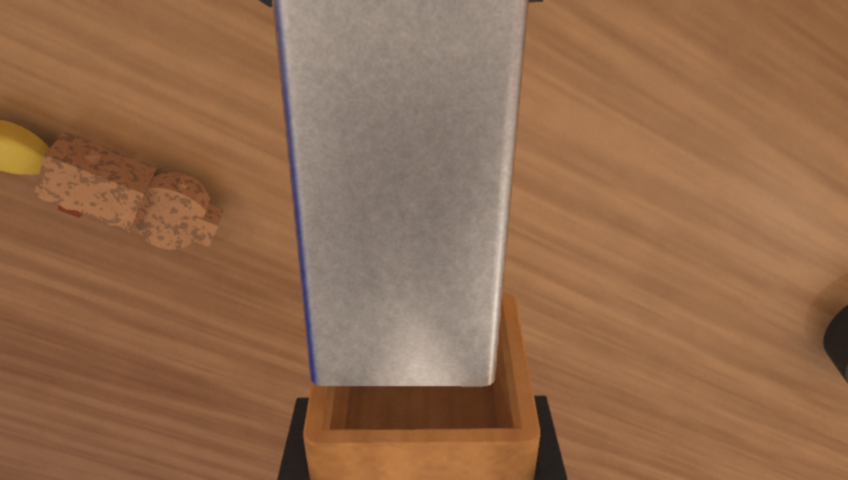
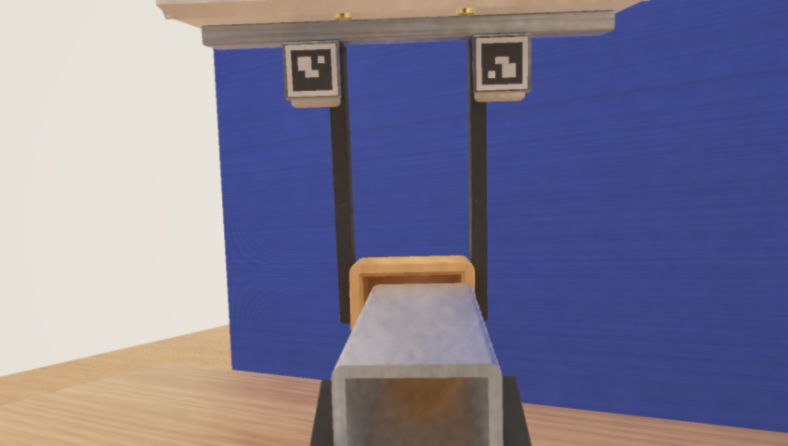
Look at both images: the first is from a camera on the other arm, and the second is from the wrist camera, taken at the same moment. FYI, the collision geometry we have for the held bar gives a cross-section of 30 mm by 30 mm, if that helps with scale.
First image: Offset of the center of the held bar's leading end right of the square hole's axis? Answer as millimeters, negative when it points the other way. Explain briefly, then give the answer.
Tip at x=404, y=326, square hole at x=421, y=358
Gap along the axis ≈ 6.6 mm
Pushed straight in, it lands at x=404, y=353
Its miss has a component of 16.4 px left
Scale that way ≈ 5.49 px/mm
Offset = 16.4 / 5.49 = 3.0 mm
=> -3.0
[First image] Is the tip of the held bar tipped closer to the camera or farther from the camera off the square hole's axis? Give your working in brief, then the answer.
If it were straight, the held bar would be seen about 48° from end-on
It's seen about 51° from end-on
Its rear end leans 51 - 48 = 3° farther from the camera, so its tip points closer to the camera
=> Closer
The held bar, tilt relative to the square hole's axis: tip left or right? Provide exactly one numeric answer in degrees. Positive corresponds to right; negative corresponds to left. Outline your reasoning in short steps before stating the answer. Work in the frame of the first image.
Tip at x=404, y=326
50 mm back along its center line: x=402, y=45
If it were straight, that would be at x=396, y=51
The difference has a component of 5.9 px right
At about 7.26 px/mm, that's 5.9 / 7.26 = 0.8 mm
Its rear end leans asin(0.8 / 50) = 1° that way, so its tip points left
=> -1
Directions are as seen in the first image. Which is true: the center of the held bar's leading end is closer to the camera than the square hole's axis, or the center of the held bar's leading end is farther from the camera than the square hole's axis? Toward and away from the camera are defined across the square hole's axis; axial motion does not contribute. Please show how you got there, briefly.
Tip at x=404, y=326, square hole at x=421, y=358
Gap along the axis ≈ 6.6 mm
Pushed straight in, it lands at x=404, y=353
Its miss has a component of 5.2 px farther from the camera
Scale that way ≈ 3.89 px/mm
Offset = 5.2 / 3.89 = 1.3 mm
=> Farther
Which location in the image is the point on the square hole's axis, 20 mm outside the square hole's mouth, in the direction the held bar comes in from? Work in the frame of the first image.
x=420, y=270
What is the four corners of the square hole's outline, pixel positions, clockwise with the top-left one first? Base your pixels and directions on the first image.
x=344, y=304, x=496, y=303, x=514, y=423, x=329, y=424
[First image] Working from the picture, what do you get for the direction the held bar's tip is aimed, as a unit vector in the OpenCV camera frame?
[-0.01, 0.85, 0.53]
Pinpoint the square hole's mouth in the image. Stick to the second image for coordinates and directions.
x=413, y=325
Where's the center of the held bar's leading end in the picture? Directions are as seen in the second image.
x=423, y=333
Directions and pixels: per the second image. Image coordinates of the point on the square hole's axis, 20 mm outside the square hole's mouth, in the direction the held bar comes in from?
x=412, y=339
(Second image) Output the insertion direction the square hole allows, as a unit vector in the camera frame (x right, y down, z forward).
[0.04, -0.04, 1.00]
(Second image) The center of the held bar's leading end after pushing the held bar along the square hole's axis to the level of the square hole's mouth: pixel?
x=422, y=329
